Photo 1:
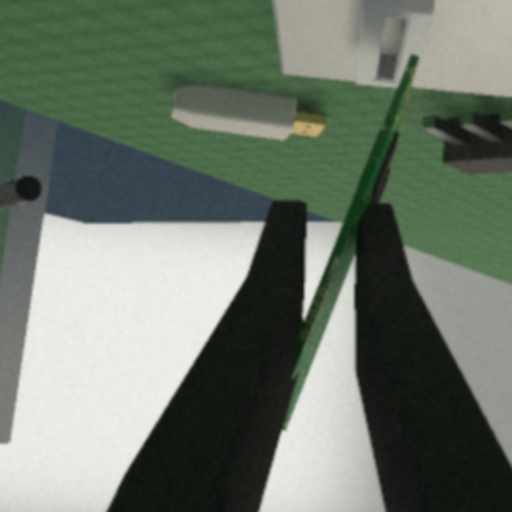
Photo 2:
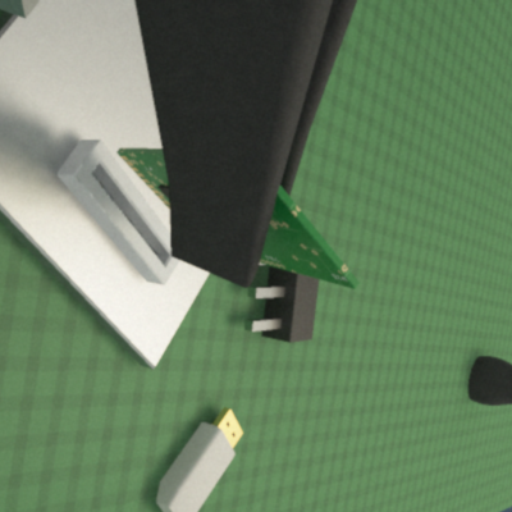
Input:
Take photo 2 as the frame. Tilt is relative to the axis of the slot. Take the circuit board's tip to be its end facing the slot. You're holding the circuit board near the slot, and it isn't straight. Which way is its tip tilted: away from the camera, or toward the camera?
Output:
away
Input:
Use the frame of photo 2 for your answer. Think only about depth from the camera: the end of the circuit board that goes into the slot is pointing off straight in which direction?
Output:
Away from the camera
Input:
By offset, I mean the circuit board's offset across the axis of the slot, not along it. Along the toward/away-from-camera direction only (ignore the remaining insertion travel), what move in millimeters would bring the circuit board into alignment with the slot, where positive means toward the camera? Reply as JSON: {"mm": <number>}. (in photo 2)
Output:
{"mm": -1.7}
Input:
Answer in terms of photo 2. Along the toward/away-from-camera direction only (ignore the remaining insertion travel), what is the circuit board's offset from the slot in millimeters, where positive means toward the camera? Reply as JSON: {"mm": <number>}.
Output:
{"mm": 1.7}
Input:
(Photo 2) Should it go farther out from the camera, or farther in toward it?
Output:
Farther out from the camera, 1.7 mm.
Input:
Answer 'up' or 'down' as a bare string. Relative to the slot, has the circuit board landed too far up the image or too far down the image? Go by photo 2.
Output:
up
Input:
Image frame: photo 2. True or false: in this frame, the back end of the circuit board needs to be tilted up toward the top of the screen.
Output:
True
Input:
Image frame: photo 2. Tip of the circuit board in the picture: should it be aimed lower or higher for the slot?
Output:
lower
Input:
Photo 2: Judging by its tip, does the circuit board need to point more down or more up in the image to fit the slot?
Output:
down
